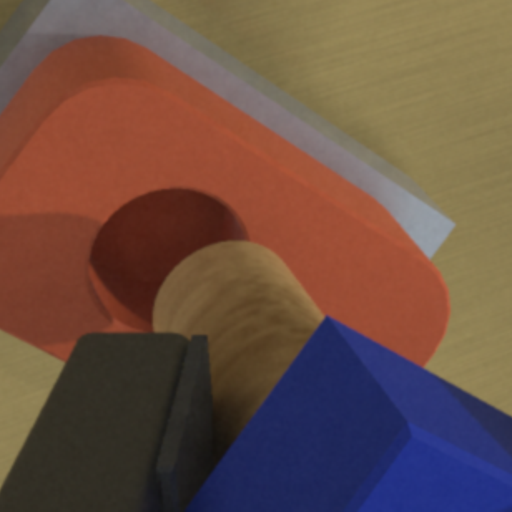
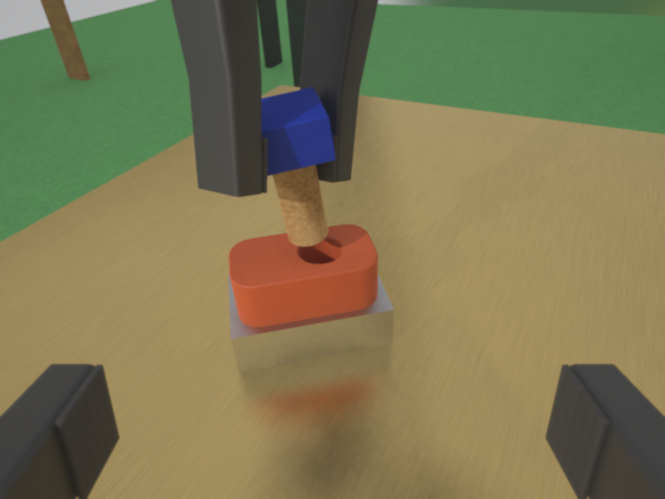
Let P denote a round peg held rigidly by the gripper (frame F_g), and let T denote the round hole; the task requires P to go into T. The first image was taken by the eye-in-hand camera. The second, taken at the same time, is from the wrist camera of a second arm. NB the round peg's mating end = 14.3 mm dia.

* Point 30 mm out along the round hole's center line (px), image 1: [221, 416]
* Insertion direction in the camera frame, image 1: [-0.32, -0.25, 0.91]
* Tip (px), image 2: [309, 237]
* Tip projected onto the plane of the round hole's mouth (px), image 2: [310, 253]
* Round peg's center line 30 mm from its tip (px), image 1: [329, 480]
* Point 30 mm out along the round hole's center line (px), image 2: [314, 176]
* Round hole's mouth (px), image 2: [320, 249]
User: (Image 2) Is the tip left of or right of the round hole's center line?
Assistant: Left
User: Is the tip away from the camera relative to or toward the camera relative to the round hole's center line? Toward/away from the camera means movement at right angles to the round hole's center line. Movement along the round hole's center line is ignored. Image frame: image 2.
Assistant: Toward
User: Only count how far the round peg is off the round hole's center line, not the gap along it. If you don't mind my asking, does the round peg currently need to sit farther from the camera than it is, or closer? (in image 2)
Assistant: farther
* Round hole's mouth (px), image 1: [169, 263]
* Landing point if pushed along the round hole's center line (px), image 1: [207, 268]
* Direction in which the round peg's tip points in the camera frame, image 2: [0.15, 0.77, 0.63]
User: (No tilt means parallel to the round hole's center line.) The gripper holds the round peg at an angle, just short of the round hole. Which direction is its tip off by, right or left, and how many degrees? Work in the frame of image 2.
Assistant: Right, 5.9 degrees
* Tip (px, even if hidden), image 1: [220, 299]
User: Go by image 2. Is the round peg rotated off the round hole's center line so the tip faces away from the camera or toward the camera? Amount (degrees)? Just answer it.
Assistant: Away, 2.3 degrees
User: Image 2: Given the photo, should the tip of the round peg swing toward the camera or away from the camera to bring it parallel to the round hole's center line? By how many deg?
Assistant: Toward, 2.3 degrees
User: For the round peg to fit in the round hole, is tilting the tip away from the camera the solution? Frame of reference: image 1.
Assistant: Yes
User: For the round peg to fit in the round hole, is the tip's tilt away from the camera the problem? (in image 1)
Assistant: No
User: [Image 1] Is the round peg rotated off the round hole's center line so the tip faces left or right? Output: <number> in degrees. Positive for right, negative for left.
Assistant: -4.8
